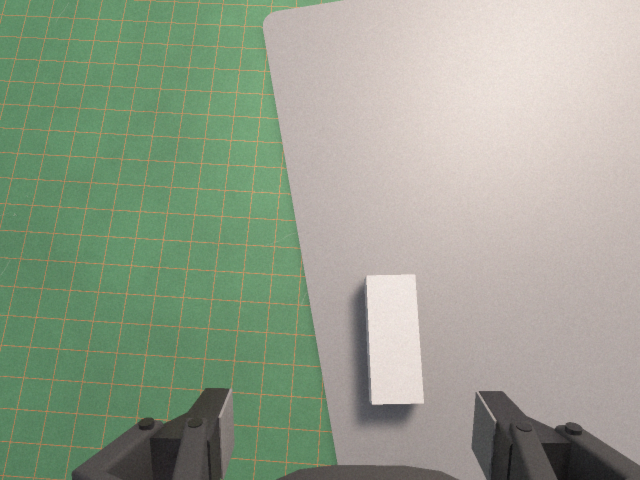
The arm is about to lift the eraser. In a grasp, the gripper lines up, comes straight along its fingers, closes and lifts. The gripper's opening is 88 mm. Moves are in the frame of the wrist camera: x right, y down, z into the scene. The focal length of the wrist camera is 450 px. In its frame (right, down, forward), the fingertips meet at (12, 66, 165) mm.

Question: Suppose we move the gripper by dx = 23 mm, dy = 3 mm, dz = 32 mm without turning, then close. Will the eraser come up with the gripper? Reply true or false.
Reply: true

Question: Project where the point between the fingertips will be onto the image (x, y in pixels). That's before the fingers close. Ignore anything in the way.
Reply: (399, 396)
